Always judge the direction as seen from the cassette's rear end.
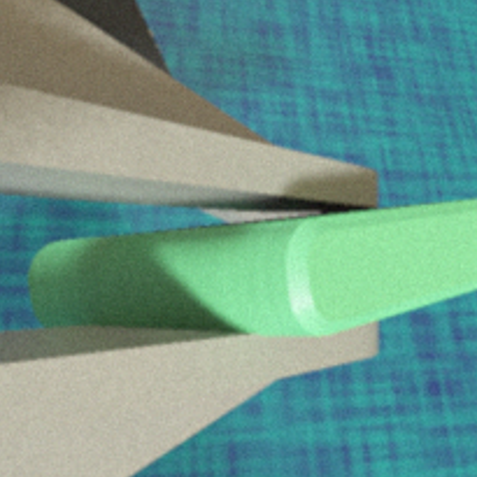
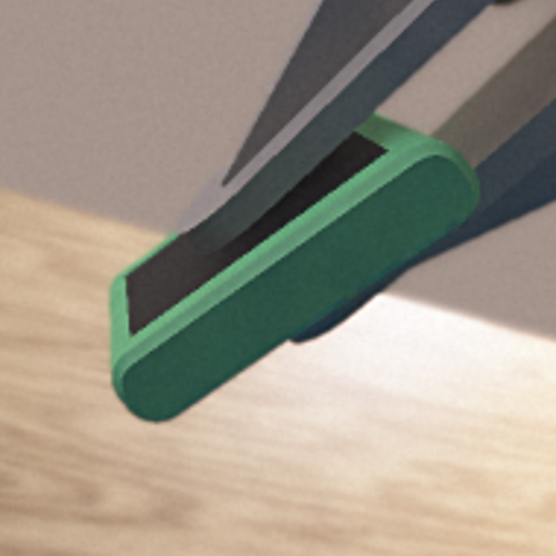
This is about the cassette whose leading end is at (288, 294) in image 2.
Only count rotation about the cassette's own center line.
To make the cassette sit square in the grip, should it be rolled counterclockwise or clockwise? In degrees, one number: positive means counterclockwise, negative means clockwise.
-7.3
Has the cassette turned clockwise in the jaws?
No
